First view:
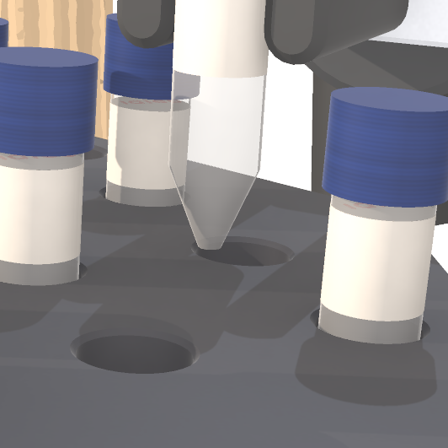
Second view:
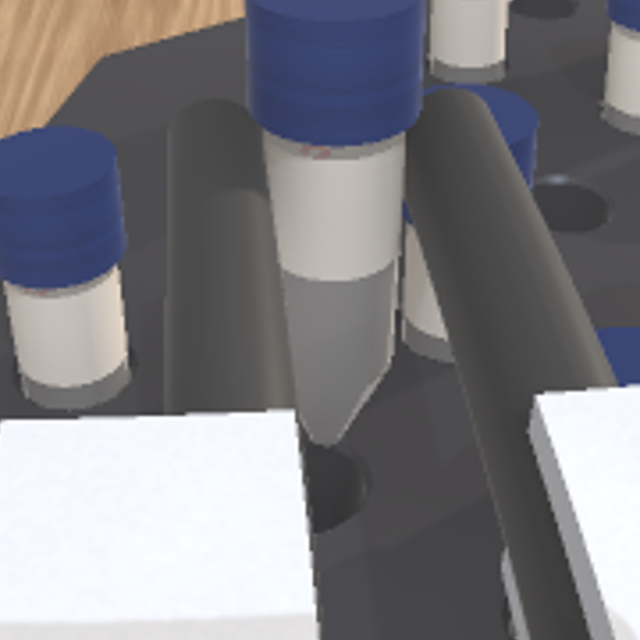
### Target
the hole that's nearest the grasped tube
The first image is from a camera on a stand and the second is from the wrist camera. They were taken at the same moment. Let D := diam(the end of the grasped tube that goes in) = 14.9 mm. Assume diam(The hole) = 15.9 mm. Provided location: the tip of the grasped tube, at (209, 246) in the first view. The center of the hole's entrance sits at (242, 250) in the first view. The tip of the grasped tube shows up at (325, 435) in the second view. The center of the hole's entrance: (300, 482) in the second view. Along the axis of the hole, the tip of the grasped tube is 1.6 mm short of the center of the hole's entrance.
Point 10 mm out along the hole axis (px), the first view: (247, 192)
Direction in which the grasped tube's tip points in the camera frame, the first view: [-0.05, 0.95, 0.32]
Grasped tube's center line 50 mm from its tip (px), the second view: (334, 66)
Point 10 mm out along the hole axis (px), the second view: (300, 421)
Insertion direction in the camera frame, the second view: [0.11, 0.86, 0.50]
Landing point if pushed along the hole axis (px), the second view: (325, 444)
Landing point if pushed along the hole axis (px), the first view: (208, 256)
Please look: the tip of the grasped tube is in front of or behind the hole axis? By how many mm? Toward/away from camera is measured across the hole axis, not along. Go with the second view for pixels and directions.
Behind, 6.7 mm
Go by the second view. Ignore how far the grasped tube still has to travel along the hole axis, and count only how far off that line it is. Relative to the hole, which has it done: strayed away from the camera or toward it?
away
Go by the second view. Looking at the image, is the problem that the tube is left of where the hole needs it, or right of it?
It's right of it.
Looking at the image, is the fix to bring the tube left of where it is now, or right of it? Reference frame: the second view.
The fix is to bring it left.
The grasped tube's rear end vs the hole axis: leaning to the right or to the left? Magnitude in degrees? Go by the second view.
Right, 1°
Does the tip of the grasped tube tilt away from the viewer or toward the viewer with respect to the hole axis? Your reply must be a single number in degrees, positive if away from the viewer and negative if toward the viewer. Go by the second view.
0
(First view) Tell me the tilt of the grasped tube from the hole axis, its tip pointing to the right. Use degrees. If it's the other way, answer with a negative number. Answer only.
1
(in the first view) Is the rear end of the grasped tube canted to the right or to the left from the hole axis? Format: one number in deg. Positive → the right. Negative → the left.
-1
